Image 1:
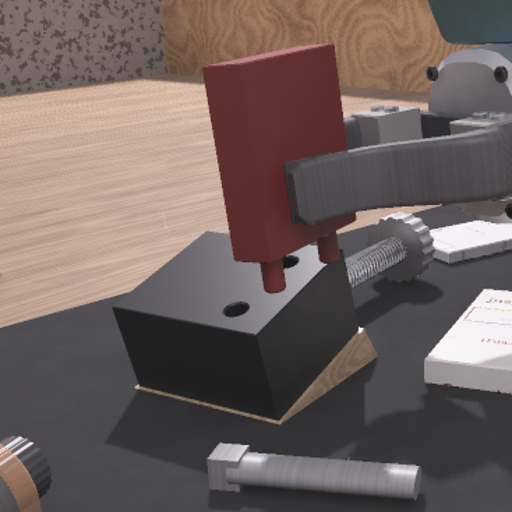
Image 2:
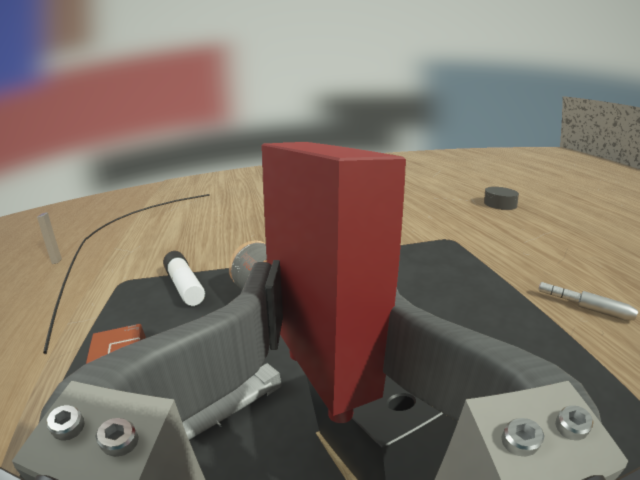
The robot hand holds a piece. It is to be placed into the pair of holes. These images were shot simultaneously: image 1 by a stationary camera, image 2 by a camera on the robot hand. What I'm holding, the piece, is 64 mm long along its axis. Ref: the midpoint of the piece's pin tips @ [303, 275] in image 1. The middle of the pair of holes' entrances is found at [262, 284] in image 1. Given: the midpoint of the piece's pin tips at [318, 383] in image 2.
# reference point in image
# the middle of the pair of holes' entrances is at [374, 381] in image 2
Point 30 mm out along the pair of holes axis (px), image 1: [240, 198]
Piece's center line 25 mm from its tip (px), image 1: [291, 192]
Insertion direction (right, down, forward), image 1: [0.16, 0.85, 0.50]
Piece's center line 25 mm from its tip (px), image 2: [318, 309]
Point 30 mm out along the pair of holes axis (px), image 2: [362, 292]
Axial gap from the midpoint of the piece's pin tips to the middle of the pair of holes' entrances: 6.8 mm
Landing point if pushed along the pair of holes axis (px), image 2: [322, 402]
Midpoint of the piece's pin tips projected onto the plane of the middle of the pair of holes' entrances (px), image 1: [308, 294]
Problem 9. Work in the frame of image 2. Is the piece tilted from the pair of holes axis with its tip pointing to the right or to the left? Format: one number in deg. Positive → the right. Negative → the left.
-9
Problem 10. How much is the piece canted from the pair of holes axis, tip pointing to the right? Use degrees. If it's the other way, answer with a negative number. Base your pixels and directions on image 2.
-9
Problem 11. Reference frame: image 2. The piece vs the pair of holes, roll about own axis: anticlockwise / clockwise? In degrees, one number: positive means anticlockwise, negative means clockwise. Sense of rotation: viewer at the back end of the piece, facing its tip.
-1
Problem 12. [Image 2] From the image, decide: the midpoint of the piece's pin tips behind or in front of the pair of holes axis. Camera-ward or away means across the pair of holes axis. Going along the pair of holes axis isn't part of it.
In front
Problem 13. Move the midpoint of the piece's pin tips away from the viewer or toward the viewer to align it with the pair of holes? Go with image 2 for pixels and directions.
Away
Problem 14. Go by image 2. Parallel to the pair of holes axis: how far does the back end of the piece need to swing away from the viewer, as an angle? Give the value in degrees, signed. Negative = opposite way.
10
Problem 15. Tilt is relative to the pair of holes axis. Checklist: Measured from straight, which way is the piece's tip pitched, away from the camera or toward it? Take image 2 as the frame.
The tip is pitched 10° away from the camera.
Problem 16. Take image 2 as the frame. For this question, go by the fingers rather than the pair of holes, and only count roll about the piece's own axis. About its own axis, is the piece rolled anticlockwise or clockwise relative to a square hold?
Anticlockwise
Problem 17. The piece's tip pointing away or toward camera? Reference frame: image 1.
toward
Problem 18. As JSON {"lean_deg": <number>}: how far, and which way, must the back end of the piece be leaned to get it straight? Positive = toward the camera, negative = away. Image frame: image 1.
{"lean_deg": 13}
